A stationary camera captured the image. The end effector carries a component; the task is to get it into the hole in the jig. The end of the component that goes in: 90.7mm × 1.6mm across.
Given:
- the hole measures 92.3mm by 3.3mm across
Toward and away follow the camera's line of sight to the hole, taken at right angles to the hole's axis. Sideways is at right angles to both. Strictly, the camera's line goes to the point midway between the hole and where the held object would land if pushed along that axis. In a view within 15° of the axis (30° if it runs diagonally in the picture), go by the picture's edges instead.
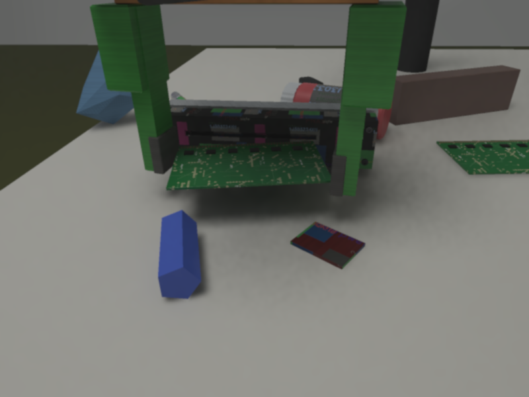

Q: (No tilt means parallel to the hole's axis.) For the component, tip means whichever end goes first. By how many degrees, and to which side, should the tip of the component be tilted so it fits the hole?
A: 11° to the right

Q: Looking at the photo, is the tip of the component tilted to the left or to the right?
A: To the left.

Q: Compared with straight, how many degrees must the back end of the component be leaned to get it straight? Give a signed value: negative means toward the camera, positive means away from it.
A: +5°

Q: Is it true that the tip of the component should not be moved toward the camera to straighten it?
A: No

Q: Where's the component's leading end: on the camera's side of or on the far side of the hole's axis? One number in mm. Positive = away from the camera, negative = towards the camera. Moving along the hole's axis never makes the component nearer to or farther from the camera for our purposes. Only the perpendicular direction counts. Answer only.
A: +2.2

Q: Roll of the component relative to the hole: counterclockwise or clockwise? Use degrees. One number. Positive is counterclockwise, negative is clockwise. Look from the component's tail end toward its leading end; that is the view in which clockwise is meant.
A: 0
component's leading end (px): (246, 144)
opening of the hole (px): (249, 135)
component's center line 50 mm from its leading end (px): (249, 178)
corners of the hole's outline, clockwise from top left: (186, 130), (315, 135), (314, 139), (186, 135)
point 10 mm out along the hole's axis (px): (246, 140)
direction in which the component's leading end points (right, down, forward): [-0.07, -0.49, 0.87]
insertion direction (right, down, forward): [0.14, -0.49, 0.86]
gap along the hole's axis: 11.0 mm
